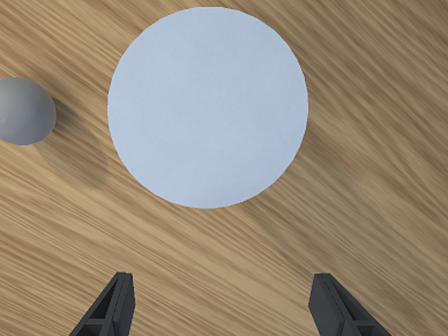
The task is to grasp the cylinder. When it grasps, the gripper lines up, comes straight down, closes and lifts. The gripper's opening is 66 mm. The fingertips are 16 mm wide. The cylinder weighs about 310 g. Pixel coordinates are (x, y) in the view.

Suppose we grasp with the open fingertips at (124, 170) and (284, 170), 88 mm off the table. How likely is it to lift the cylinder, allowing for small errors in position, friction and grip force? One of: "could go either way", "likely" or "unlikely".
could go either way
